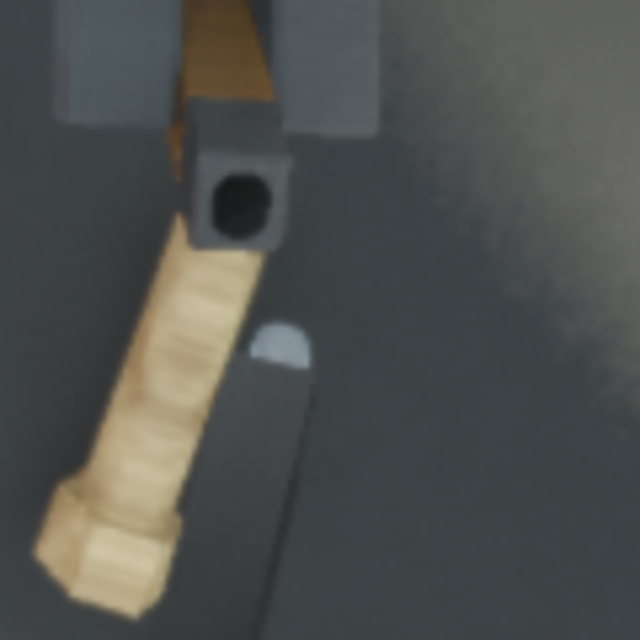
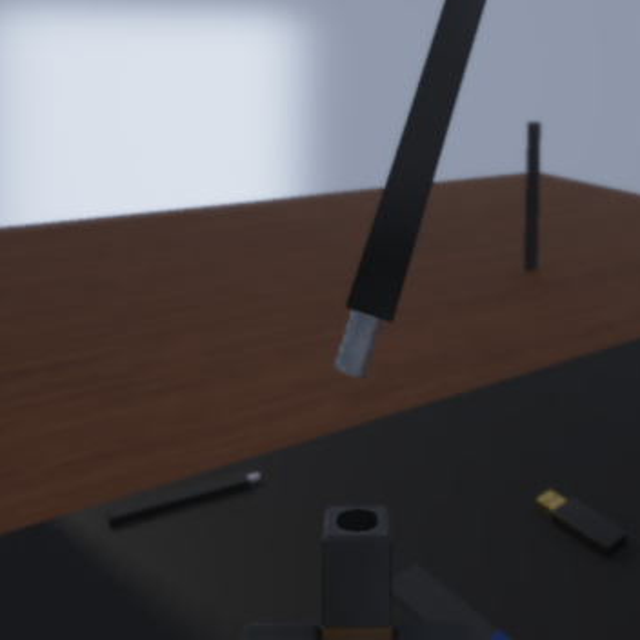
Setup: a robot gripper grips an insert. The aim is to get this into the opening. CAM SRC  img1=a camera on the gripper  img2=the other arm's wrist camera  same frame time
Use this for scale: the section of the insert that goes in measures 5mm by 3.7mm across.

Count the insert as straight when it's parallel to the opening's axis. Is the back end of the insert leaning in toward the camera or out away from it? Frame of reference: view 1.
toward
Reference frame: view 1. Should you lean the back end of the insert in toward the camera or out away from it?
away
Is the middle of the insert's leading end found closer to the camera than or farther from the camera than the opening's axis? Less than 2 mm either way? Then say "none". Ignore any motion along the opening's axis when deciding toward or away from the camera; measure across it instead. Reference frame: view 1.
none
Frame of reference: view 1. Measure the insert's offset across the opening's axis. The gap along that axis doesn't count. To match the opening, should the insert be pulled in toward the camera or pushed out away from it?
Pulled in
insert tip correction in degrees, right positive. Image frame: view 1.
-17
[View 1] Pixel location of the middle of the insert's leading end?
(281, 354)
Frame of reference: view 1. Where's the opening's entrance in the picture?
(240, 206)
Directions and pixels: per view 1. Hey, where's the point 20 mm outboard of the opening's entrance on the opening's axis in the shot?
(283, 392)
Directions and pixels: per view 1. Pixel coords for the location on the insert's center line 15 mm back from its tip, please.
(240, 511)
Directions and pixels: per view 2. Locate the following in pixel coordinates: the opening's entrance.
(357, 519)
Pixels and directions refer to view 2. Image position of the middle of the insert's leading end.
(350, 370)
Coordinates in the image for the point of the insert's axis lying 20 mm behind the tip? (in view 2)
(402, 200)
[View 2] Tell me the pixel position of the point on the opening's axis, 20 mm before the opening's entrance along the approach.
(357, 321)
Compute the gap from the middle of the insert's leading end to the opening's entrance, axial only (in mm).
15
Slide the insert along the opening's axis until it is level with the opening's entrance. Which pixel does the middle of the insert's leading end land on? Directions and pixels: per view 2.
(349, 514)
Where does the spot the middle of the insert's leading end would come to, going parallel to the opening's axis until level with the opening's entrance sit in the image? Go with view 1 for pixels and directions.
(250, 223)
